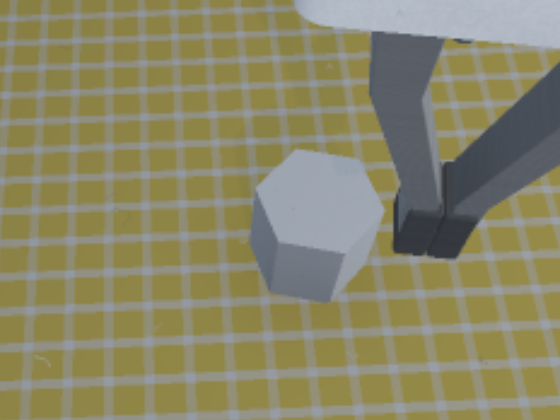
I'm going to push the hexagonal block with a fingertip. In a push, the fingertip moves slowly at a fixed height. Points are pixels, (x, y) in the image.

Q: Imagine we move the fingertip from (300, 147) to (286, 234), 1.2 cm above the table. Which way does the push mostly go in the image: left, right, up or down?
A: down

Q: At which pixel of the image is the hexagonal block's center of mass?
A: (312, 228)

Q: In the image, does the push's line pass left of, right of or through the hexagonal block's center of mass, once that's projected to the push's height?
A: Left of it

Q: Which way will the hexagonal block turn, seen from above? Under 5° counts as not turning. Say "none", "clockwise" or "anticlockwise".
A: anticlockwise
